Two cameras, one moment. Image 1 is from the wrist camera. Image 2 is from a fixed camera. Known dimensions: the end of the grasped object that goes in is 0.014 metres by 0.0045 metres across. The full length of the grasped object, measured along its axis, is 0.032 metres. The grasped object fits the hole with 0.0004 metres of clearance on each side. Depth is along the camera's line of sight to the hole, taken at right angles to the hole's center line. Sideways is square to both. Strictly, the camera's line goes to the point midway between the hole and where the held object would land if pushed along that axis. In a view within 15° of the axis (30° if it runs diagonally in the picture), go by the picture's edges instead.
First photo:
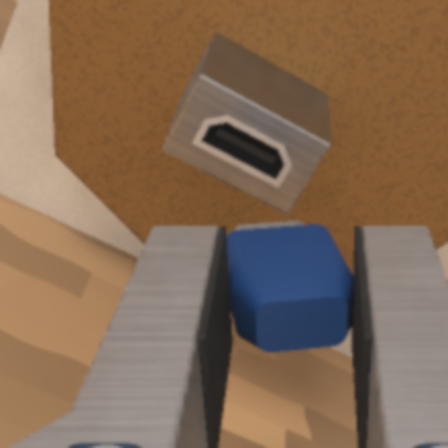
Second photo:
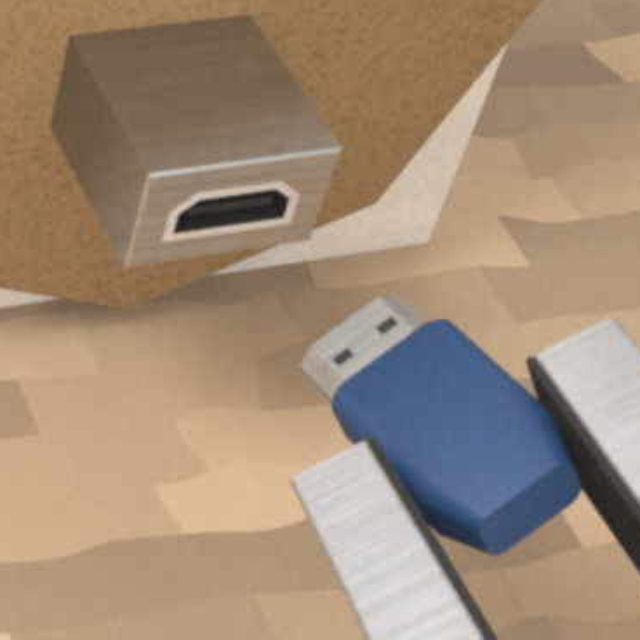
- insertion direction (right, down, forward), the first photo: [0.00, -0.54, 0.84]
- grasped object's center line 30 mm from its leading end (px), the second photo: (517, 496)
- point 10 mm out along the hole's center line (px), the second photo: (268, 268)
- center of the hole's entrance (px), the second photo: (233, 210)
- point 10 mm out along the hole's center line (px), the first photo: (241, 172)

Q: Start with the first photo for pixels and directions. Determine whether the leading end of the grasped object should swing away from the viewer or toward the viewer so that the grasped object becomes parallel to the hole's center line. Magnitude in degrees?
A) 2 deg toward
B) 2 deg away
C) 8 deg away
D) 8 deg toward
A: D

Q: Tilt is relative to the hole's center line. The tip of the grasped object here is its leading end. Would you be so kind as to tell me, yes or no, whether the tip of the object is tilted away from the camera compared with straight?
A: Yes
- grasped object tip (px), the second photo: (348, 331)

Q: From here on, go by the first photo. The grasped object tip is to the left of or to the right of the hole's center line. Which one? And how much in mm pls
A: right, 5.8 mm

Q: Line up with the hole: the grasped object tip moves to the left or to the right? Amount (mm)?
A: left, 5.8 mm
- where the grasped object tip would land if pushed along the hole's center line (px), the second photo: (283, 227)
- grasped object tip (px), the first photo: (269, 235)

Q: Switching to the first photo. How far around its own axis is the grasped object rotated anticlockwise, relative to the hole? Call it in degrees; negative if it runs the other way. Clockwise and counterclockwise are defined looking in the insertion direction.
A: 30

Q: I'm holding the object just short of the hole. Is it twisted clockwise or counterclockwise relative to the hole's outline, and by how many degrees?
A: Counterclockwise, 30 degrees.
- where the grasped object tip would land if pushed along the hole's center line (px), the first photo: (273, 189)

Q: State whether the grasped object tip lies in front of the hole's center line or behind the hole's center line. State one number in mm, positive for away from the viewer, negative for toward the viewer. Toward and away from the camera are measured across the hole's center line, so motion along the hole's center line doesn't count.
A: 7.0

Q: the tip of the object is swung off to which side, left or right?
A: left
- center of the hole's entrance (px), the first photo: (245, 148)

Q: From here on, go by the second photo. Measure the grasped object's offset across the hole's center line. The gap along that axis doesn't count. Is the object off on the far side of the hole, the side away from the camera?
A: Yes

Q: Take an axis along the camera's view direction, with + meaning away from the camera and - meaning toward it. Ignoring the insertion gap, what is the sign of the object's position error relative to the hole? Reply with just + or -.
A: +
